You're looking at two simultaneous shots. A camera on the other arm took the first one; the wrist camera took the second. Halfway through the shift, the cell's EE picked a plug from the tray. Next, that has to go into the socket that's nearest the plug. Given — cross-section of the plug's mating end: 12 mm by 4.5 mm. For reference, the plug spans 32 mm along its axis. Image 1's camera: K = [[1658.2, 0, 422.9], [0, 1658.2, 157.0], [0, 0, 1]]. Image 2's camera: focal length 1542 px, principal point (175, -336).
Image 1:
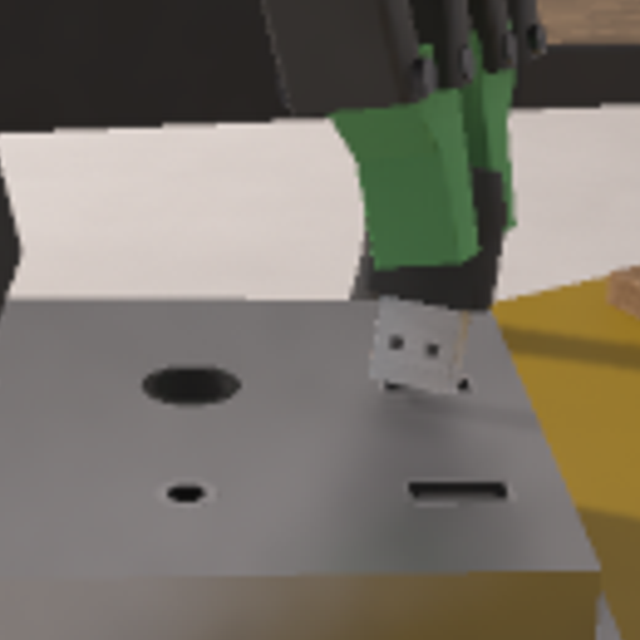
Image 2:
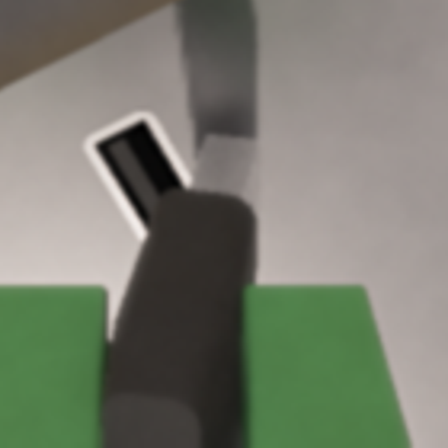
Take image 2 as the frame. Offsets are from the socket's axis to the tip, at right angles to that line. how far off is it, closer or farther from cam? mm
farther, 0.8 mm

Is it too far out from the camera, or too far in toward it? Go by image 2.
Too far out from the camera, 0.8 mm.

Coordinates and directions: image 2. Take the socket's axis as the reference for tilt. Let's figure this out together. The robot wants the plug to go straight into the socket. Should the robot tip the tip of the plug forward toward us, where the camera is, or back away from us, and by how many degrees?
Forward toward us, 3 degrees.

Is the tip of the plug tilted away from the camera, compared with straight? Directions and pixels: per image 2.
Yes

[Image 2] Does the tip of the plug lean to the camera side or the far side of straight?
It leans to the far side, by 3°.

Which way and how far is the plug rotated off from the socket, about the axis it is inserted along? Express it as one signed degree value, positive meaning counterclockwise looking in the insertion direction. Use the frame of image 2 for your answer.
-28°

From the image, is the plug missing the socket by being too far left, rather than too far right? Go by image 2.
No

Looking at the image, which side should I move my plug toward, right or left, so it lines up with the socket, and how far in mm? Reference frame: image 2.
Left, 6.1 mm

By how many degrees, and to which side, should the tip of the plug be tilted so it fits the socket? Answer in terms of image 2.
15° to the left

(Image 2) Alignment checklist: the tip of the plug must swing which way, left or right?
left

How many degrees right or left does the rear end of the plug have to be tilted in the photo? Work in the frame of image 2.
15° right.
